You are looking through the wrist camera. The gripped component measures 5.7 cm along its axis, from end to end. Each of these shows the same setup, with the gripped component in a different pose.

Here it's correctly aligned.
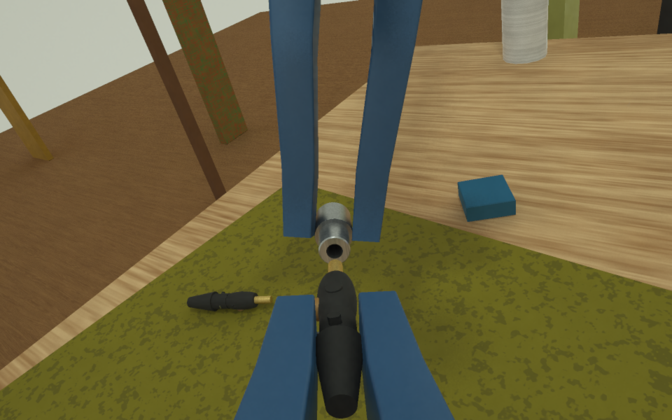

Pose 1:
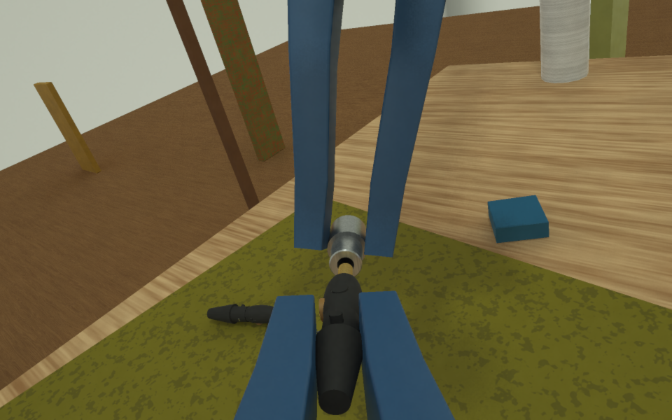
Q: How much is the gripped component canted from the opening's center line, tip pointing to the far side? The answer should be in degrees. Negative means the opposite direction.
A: 0

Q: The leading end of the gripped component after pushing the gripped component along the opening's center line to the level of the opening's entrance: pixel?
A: (346, 265)
